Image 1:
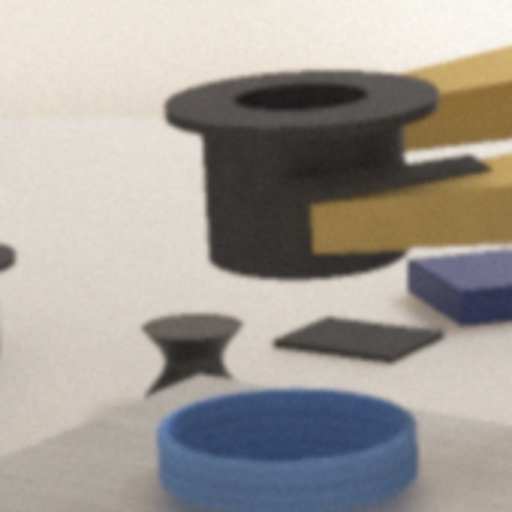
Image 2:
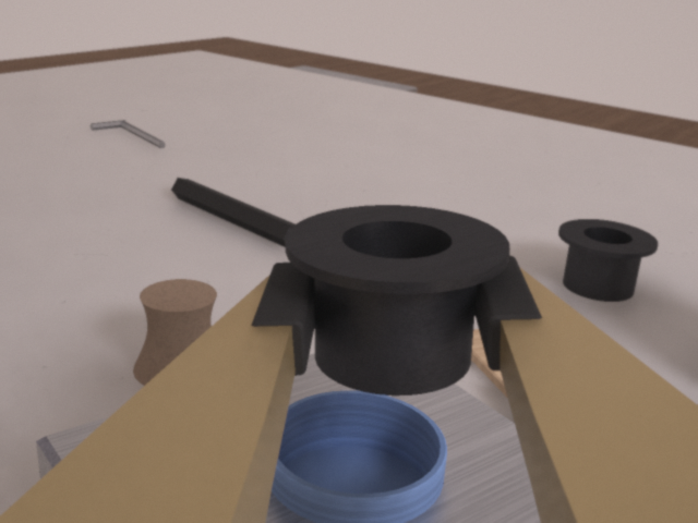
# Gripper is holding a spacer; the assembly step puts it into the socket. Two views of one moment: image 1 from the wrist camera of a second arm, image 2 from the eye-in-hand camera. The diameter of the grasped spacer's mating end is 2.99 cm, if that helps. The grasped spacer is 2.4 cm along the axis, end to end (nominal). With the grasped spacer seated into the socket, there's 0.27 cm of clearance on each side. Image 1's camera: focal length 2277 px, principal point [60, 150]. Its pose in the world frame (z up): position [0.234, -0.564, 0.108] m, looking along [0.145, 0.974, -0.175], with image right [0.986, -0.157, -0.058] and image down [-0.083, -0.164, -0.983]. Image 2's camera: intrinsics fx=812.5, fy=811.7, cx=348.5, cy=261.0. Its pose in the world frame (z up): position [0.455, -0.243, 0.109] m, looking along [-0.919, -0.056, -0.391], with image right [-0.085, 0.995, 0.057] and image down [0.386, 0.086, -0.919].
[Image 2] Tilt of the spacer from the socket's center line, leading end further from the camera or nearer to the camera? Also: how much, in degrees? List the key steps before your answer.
Leading end at [392, 355]
20 mm back along its center line: [396, 258]
If it were straight, that would be at [401, 259]
The difference has a component of 0.9 px further from the camera
At about 2.11 px/mm, that's 0.9 / 2.11 = 0.4 mm
Its top leans asin(0.4 / 20) = 1° that way, so its leading end points nearer to the camera
=> 1° nearer
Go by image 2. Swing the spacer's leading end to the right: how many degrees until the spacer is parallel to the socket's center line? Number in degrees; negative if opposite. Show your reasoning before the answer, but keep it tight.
Leading end at [392, 355]
20 mm back along its center line: [396, 258]
If it were straight, that would be at [401, 259]
The difference has a component of 5.0 px to the left
At about 5.5 px/mm, that's 5.0 / 5.5 = 0.9 mm
Its top leans asin(0.9 / 20) = 3° that way, so its leading end points to the right
=> -3
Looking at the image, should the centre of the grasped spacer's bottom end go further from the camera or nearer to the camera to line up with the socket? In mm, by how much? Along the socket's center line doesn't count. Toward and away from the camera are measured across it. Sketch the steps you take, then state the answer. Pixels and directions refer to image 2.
Image 2: leading end at [392, 355], socket at [356, 438]
Image 1: leading end at [308, 252], socket at [286, 423]
Let g be the gap along the axis, d the offset away from image 2's camera, and s the offset to the right in image 2
s ≈ 5.9 mm
In image 2 it looks 16.1 mm out along the axis: 0.82 g + 0.58 d - 0.01 s = 16.1
In image 1 it looks 4.3 mm across the axis (right is positive): -0.97 d - 0.25 s = 4.3
Solving: g = 23.9 mm, d = -6.0 mm
=> 6.0 mm further
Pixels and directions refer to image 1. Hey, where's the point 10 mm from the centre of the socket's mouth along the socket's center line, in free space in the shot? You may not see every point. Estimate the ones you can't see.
[283, 358]
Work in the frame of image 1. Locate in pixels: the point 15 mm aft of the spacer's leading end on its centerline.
[303, 154]
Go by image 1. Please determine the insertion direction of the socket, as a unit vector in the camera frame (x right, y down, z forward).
[0.06, 0.98, 0.17]
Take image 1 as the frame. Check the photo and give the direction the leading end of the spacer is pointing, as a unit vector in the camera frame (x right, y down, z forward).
[0.07, 0.97, 0.22]
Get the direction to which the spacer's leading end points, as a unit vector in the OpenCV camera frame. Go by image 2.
[-0.01, 0.93, 0.37]
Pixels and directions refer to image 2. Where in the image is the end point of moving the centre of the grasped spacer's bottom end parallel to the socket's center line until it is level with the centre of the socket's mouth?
[383, 458]
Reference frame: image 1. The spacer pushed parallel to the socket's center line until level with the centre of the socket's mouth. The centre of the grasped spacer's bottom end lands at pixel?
[314, 408]
